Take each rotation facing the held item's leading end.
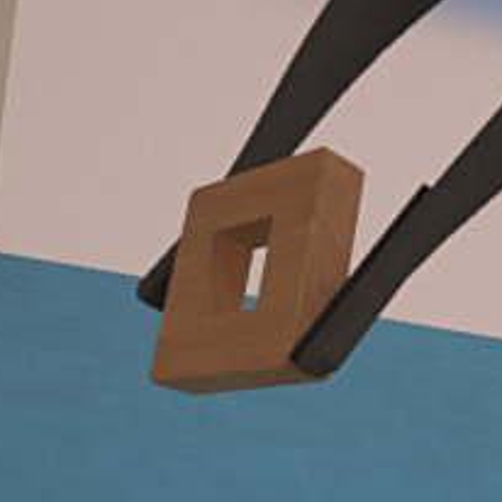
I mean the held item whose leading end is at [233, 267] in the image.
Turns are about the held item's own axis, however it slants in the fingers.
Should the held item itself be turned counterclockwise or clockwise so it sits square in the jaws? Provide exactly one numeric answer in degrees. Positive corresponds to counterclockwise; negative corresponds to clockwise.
-19
